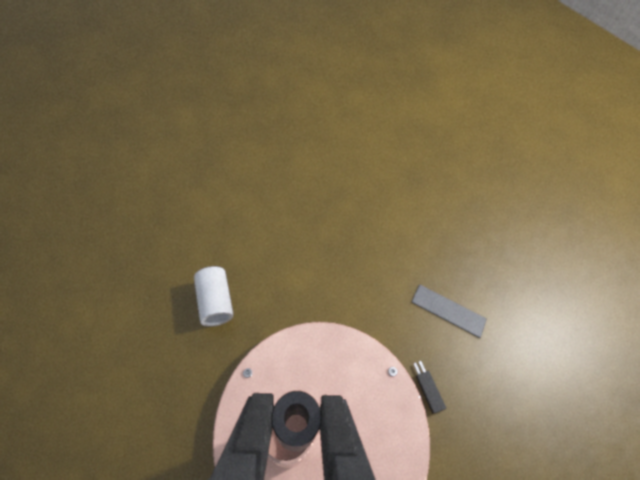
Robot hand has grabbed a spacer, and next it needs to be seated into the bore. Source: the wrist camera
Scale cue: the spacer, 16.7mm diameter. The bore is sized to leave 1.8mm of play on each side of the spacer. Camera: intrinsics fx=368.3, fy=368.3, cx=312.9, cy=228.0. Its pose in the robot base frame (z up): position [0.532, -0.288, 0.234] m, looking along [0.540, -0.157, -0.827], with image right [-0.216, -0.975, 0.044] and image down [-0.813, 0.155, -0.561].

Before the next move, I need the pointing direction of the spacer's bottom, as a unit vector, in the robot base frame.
[0.00, 0.00, -1.00]
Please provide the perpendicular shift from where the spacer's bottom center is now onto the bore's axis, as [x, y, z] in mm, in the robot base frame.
[0.0, 3.9, 0.0]
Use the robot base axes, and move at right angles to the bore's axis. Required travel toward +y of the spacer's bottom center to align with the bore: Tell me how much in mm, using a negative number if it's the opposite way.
3.9
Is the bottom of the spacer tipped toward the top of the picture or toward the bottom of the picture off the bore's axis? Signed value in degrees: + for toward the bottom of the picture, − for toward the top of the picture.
0
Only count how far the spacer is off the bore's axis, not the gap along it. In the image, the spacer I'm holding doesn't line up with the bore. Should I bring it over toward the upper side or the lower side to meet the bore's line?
lower
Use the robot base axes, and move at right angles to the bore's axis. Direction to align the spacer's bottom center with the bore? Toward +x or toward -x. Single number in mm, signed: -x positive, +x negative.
0.0
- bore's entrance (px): [286, 431]
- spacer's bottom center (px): [296, 426]
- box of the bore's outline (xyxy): [261, 404, 311, 460]
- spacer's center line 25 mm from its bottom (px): [296, 418]
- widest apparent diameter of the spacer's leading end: 48 px
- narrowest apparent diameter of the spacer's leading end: 42 px
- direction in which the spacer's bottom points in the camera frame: [-0.04, 0.56, 0.83]
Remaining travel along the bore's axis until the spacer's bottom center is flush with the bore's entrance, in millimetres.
Hard to tell from nearly end-on: probably 0 to 16 mm. A side view would help.
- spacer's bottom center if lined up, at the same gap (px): [286, 429]
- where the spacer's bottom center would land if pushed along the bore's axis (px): [296, 429]
